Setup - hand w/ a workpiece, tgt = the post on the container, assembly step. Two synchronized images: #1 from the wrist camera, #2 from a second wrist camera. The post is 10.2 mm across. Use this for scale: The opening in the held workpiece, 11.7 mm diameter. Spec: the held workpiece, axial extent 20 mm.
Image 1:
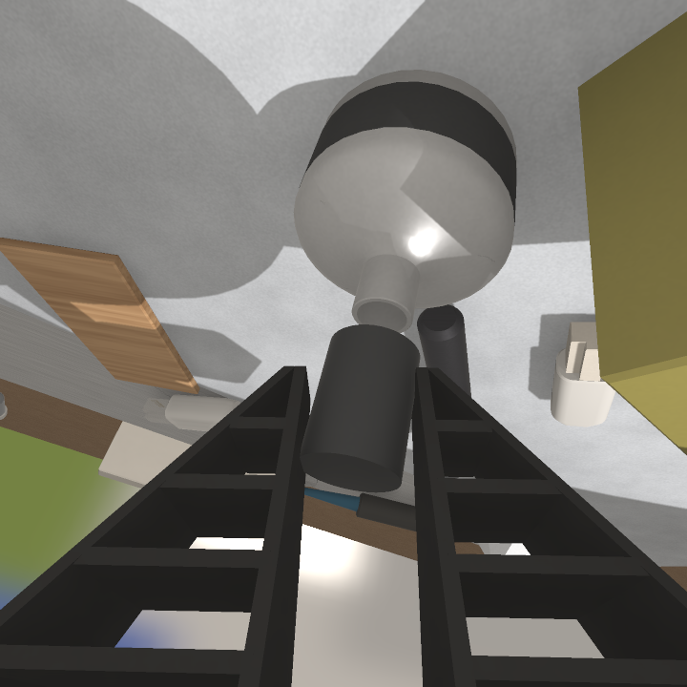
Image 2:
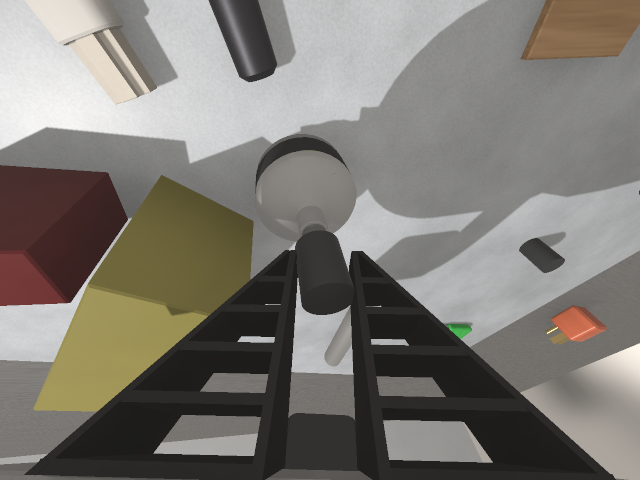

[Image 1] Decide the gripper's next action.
It's lined up and straight, so guide it straight on.
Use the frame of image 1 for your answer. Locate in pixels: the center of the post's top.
[381, 317]
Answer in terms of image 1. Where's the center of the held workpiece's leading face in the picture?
[374, 350]
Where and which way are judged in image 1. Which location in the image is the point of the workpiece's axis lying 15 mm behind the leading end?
[356, 439]
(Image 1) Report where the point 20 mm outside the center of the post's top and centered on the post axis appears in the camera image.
[357, 429]
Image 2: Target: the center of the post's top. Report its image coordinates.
[314, 233]
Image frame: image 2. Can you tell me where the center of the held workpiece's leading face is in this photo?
[317, 246]
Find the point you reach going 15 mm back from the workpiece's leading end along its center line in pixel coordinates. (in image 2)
[325, 284]
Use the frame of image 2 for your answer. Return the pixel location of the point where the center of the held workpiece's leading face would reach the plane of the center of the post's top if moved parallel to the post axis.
[314, 233]
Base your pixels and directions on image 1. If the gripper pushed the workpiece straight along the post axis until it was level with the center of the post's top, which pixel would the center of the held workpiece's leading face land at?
[382, 317]
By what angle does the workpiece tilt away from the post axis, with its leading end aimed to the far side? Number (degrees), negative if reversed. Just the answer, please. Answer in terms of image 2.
0
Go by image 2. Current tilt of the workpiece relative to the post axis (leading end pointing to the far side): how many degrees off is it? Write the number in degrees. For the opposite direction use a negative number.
0
